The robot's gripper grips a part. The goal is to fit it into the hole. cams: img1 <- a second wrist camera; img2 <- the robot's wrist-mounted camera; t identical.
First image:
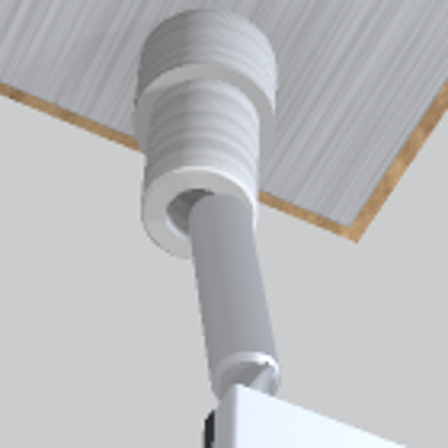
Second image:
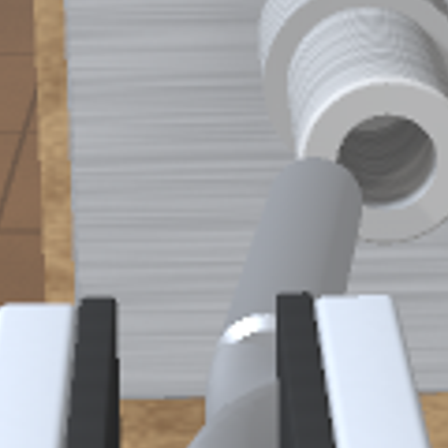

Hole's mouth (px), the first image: (198, 216)
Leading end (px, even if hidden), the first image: (218, 217)
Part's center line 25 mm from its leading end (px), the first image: (240, 344)
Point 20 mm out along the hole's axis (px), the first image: (191, 327)
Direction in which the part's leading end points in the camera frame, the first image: [-0.11, -0.56, 0.82]
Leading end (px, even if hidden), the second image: (316, 199)
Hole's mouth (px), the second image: (386, 162)
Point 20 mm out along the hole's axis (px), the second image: (413, 269)
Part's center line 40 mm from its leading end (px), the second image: (252, 435)
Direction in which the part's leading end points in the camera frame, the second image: [0.15, -0.15, 0.98]
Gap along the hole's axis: 7.2 mm
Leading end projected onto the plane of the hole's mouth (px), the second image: (311, 164)
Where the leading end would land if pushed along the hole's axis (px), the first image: (220, 179)
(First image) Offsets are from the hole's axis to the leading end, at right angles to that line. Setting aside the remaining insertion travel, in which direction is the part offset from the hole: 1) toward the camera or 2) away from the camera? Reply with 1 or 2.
1
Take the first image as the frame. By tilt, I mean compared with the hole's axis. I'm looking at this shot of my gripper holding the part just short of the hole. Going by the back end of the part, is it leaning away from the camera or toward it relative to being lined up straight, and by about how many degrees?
Toward the camera, 6°
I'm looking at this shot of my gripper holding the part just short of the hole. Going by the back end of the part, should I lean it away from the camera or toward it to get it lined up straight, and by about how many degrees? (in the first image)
Away from the camera, 6°
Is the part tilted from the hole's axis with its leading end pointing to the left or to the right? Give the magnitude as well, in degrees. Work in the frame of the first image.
Left, 6°
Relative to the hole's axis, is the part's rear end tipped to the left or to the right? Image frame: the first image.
Right
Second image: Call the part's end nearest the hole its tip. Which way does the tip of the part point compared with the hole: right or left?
Right
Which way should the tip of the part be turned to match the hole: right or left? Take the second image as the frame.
Left
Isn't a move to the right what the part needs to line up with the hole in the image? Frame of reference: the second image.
Yes
